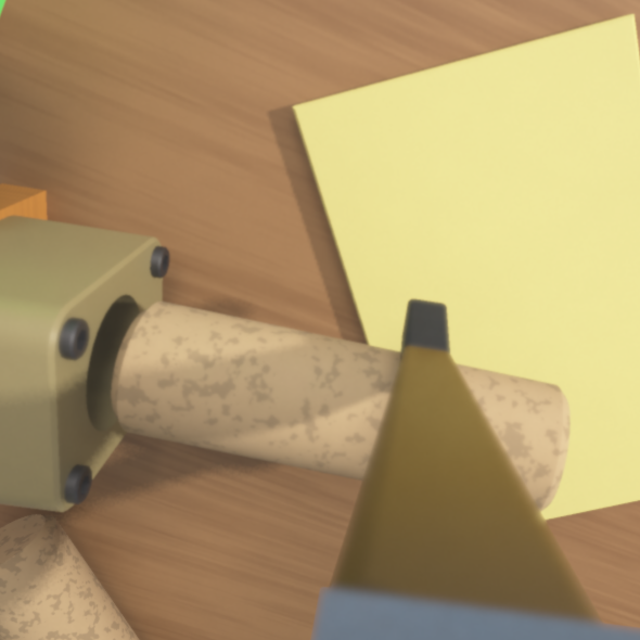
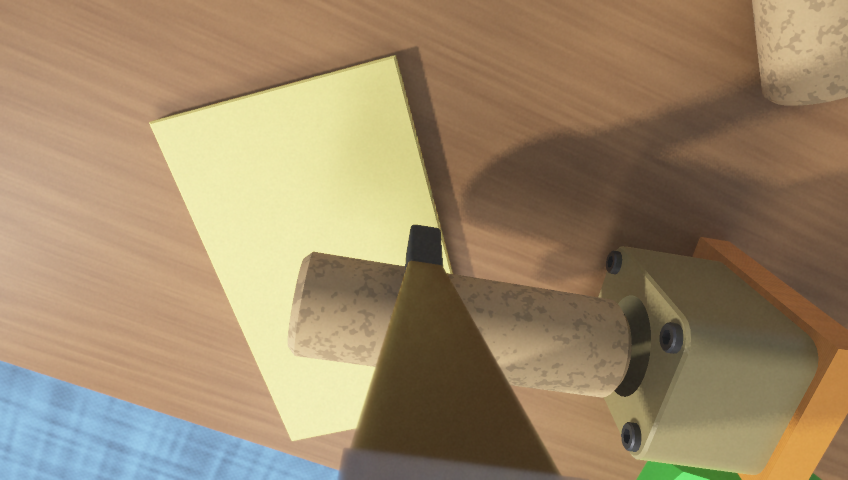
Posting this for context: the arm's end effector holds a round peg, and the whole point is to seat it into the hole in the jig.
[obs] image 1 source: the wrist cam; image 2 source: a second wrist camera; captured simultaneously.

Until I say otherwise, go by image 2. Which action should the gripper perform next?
Swing the round peg's back end 4 degrees away from the viewer, pivoting on its tip. Shift the round peg 1 mm toward the top of the picture and 1 mm away from the viewer. Then slide it straight in.
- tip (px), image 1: (138, 364)
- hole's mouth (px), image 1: (116, 362)
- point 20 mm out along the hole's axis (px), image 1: (218, 377)
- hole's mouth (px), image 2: (625, 345)
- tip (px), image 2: (609, 348)
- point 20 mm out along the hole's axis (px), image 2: (553, 334)
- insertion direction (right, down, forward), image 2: [0.99, 0.16, 0.06]
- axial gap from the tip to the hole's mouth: 5 mm
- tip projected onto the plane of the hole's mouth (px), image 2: (626, 350)
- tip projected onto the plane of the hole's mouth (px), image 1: (113, 360)
